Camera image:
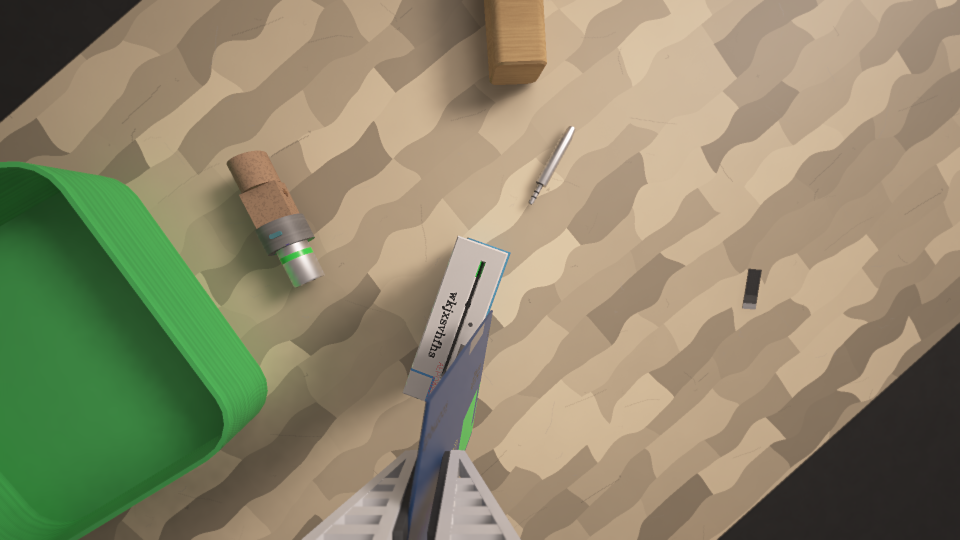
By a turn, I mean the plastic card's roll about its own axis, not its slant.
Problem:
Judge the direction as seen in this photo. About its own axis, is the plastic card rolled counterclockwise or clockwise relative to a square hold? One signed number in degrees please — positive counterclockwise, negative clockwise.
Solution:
-10

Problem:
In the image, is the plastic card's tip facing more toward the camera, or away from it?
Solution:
Away
